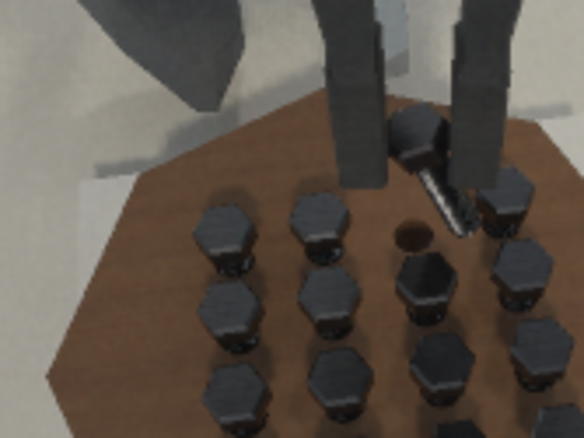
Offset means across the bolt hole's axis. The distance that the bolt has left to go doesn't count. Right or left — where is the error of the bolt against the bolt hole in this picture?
Right

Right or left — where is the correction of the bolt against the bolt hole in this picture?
Left

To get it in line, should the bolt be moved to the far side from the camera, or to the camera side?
To the far side from the camera, 2.8 mm.

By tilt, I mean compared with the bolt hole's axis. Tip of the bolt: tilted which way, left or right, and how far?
18.3° to the right

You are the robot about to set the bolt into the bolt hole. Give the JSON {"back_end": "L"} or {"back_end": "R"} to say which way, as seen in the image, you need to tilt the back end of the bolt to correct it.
{"back_end": "R"}
